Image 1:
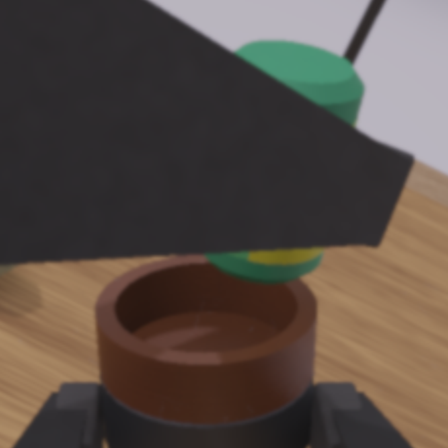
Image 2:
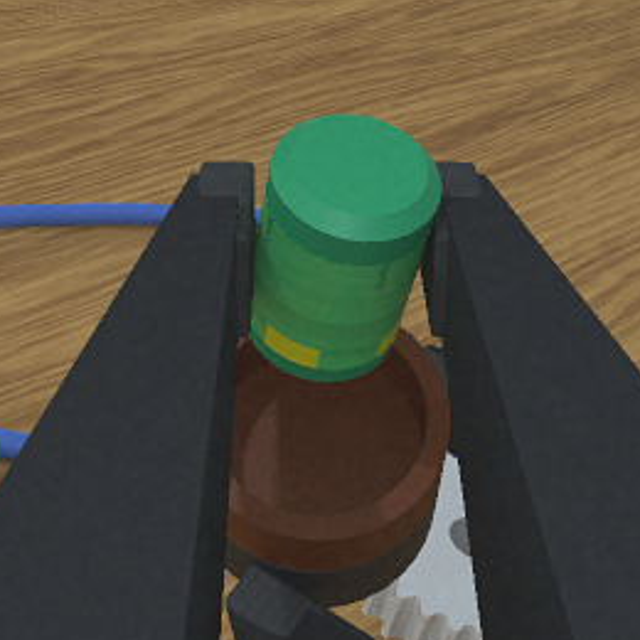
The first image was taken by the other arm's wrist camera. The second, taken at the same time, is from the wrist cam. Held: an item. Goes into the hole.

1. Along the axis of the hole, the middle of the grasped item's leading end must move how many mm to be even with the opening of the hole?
5.2 mm

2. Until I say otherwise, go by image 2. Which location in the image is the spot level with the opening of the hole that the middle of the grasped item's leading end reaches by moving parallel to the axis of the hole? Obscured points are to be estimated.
(317, 346)

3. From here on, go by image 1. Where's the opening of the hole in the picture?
(205, 304)

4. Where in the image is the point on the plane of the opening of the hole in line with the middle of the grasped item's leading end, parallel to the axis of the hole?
(254, 285)

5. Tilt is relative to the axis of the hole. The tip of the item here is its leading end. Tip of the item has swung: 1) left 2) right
1

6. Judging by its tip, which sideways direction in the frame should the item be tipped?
Right

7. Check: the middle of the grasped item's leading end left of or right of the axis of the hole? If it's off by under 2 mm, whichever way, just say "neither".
Right

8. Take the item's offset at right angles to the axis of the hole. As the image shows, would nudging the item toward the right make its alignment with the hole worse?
Yes

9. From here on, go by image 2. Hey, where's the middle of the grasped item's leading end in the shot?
(317, 326)

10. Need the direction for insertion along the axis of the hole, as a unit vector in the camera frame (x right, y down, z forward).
[0.00, 0.64, 0.77]

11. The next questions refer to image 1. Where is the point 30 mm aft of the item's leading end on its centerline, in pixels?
(295, 68)

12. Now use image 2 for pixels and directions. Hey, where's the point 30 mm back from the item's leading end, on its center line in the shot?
(357, 170)

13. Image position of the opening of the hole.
(318, 411)

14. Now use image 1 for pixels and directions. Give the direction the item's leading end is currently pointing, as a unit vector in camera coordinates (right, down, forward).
[-0.14, 0.80, 0.59]

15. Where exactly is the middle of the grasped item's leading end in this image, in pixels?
(255, 256)

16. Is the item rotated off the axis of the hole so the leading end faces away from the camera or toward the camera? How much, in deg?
Away, 3°

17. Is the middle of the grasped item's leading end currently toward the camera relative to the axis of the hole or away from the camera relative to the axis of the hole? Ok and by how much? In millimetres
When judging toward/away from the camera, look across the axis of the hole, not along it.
Away, 5.9 mm

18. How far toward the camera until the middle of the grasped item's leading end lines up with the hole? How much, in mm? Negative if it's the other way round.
5.9

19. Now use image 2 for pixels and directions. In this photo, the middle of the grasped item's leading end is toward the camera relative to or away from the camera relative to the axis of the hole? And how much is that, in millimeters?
Away, 9.6 mm

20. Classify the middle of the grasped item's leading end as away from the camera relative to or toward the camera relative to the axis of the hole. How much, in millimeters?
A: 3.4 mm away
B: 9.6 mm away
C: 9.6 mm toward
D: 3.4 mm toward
B
